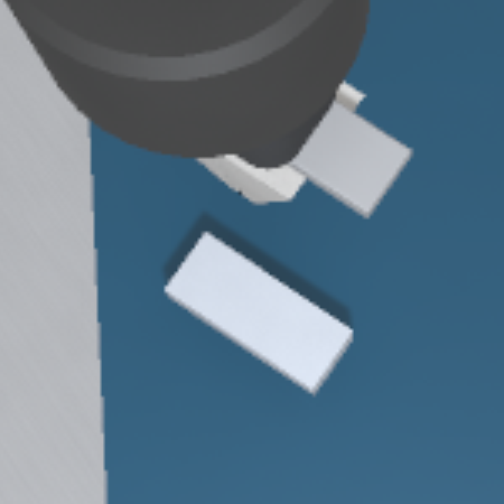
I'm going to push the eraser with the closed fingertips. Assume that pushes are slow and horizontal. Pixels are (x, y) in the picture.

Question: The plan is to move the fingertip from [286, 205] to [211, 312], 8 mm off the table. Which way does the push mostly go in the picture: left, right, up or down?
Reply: down

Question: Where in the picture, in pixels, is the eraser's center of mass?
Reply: [260, 314]

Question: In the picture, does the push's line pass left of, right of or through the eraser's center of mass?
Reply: Left of it

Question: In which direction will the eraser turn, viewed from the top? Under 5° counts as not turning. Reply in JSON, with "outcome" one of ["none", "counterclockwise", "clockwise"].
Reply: {"outcome": "counterclockwise"}
